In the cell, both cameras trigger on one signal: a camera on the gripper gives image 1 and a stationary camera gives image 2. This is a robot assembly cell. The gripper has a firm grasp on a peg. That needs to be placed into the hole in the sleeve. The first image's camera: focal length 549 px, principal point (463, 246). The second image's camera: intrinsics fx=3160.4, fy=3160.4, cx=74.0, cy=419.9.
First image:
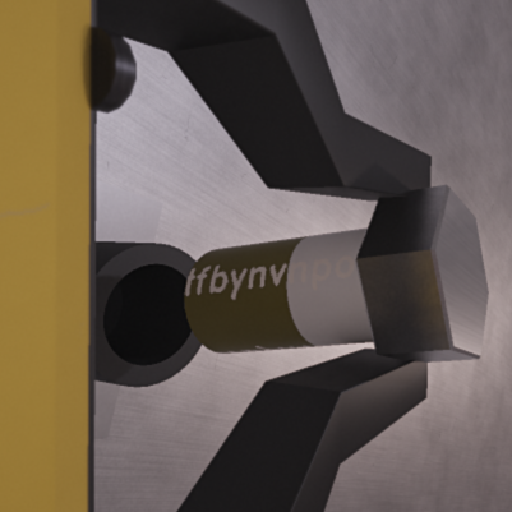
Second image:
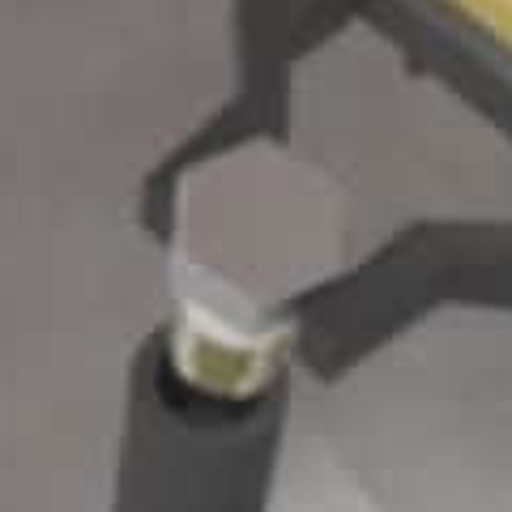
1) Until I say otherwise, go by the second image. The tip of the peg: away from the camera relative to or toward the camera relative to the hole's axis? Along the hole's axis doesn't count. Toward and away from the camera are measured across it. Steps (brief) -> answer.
The second image: tip at (227, 346), hole at (210, 379)
The first image: tip at (216, 301), hole at (153, 314)
Let g be the gap along the axis, d the offset away from the second image's camera, and s the offset to the right in the second image
s ≈ 2.0 mm
In the second image it looks 6.1 mm out along the axis: 0.56 g + 0.83 d = 6.1
In the first image it looks 9.8 mm out along the axis: 0.61 g - 0.52 d - 0.6 s = 9.8
Solving: g = 15.4 mm, d = -3.1 mm
Final answer: Toward

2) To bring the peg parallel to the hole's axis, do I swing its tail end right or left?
Left

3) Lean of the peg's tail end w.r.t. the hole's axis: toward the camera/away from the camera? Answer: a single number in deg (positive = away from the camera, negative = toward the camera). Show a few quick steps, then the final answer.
If it were straight, the peg would be seen about 35° from end-on
It's seen about 24° from end-on
Its tail end leans 35 - 24 = 11° toward the camera, so its tip points away from the camera
Final answer: -11
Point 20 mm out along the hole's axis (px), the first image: (229, 322)
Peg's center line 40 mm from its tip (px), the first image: (413, 280)
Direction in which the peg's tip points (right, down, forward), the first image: [-0.95, 0.12, 0.28]
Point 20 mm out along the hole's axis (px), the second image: (221, 314)
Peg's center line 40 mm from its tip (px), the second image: (255, 246)
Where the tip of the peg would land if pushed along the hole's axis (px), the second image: (219, 395)
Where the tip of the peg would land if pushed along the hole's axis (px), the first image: (159, 296)

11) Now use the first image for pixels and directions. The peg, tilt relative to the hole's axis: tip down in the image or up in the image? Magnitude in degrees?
Down, 9°

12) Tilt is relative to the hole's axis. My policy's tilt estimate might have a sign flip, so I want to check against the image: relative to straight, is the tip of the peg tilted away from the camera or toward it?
The tip is tilted toward the camera.

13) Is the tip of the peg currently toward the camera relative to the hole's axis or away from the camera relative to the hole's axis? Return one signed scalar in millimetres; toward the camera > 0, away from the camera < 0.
-0.5

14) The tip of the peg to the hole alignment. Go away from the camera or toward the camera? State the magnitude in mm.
Toward, 0.5 mm
